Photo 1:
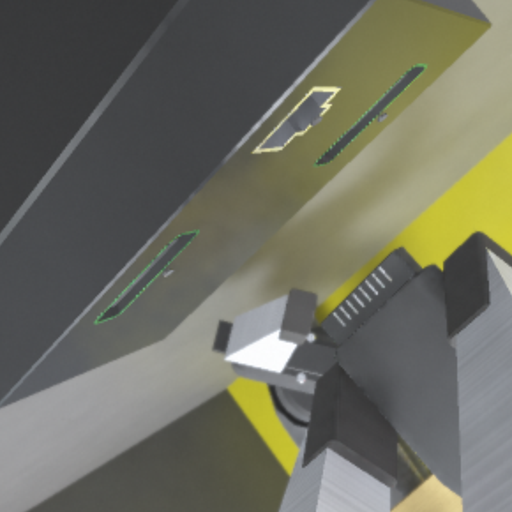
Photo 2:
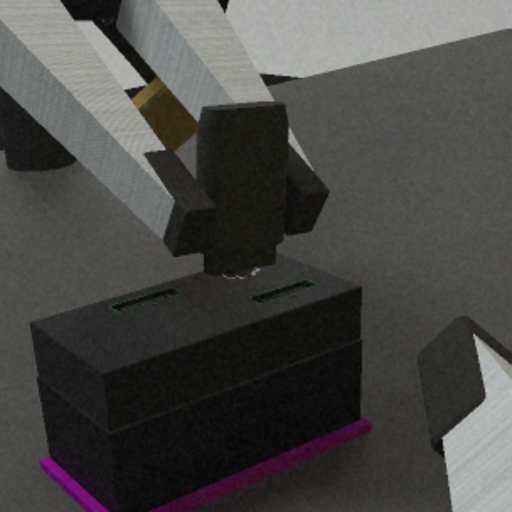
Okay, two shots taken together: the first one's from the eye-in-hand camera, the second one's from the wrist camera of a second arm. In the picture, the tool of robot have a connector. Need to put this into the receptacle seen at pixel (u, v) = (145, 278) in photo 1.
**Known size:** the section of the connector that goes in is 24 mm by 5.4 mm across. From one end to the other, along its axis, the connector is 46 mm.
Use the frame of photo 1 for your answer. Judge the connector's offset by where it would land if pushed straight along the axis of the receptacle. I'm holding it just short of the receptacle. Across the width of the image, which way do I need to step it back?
To the left.

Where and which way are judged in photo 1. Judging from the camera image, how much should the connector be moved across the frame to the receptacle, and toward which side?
31 mm toward the left

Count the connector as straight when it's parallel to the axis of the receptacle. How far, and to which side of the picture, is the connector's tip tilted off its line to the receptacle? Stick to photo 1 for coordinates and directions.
4° to the left

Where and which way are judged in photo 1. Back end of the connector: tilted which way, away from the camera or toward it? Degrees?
Toward the camera, 3°

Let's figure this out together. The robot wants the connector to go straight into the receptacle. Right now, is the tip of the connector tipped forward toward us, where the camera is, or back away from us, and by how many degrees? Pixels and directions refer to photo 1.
Back away from us, 3 degrees.

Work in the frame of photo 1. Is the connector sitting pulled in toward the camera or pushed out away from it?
Pushed out away from the camera, 29 mm.

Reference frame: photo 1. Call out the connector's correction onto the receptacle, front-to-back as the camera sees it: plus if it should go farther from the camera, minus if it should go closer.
-29 mm

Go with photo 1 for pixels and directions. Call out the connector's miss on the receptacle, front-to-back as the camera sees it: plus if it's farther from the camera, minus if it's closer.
+29 mm
